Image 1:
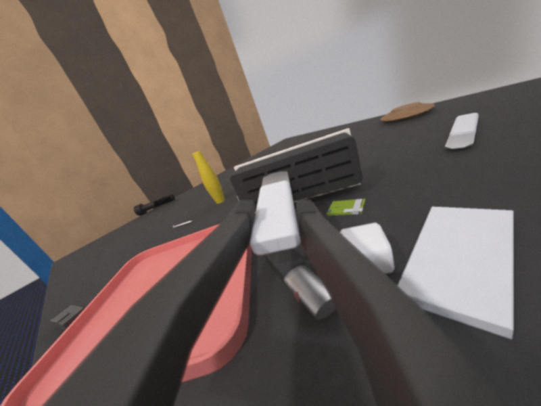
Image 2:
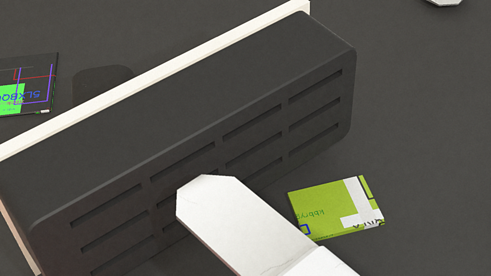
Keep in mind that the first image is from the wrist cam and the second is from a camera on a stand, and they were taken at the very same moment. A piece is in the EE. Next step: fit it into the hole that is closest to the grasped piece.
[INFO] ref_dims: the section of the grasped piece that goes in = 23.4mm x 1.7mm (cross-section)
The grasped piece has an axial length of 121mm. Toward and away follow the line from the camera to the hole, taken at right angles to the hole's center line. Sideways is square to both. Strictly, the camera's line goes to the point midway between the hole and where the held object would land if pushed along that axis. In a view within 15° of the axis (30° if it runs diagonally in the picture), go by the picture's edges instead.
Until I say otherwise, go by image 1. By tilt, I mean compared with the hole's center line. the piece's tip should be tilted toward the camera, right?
yes
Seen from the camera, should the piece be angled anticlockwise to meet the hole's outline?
Yes
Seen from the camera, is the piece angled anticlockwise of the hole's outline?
No
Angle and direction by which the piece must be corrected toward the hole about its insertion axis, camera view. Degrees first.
5° counterclockwise
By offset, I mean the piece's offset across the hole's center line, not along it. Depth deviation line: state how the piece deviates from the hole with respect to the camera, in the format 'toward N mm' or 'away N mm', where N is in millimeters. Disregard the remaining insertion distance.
away 2.3 mm
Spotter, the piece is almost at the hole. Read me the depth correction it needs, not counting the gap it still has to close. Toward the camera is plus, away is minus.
+2.3 mm
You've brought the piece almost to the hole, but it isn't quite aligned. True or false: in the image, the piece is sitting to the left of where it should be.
True
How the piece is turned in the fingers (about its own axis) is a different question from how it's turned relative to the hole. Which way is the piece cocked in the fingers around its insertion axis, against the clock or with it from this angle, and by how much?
Against the clock, 15°
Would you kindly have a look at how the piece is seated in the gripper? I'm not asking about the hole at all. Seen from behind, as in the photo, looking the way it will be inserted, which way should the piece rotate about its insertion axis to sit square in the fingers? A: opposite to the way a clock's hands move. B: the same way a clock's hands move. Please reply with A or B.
B
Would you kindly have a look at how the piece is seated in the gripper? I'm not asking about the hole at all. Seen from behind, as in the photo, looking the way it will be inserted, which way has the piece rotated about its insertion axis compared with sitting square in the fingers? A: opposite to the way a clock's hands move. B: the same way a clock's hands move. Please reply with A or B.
A
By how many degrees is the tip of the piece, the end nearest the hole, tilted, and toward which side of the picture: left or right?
5° to the left
